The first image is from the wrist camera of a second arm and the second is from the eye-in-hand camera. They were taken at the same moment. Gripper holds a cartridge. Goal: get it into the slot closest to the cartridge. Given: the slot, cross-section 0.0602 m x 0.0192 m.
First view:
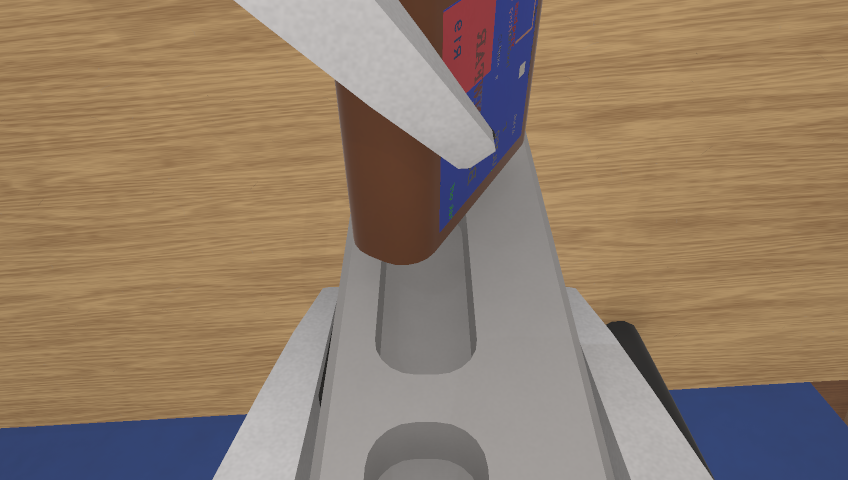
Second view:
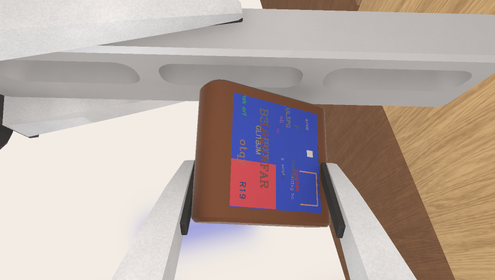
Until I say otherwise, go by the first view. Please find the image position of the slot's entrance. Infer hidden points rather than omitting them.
x=425, y=257
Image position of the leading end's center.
x=447, y=185
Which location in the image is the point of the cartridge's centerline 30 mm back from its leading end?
x=451, y=59
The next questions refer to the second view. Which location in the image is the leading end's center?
x=266, y=100
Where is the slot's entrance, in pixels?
x=231, y=76
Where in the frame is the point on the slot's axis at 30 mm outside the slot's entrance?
x=228, y=144
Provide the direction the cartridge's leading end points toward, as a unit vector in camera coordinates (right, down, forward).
[0.02, -0.96, 0.29]
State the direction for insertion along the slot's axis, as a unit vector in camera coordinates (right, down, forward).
[0.02, -0.96, 0.28]
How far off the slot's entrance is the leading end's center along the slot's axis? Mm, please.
8.2 mm
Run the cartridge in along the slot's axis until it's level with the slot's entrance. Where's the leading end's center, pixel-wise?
x=266, y=82
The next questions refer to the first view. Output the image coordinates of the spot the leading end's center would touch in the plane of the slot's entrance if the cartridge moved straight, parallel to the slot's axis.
x=446, y=213
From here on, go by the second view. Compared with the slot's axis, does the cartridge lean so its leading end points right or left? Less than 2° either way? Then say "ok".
ok
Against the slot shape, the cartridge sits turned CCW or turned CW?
CW
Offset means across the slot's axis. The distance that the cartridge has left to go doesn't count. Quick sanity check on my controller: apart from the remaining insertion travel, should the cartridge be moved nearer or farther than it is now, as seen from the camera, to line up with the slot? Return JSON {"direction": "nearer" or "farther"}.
{"direction": "nearer"}
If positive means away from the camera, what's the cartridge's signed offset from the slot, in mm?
+5.1 mm
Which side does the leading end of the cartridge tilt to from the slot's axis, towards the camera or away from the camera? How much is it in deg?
0°
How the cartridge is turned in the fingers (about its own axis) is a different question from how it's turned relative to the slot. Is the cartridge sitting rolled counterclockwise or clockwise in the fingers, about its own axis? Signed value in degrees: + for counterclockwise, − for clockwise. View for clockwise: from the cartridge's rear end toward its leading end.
-30
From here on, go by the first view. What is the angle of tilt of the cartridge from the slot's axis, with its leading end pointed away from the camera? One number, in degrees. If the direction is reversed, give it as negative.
0
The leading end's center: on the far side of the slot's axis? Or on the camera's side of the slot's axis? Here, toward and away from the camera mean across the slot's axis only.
Far side
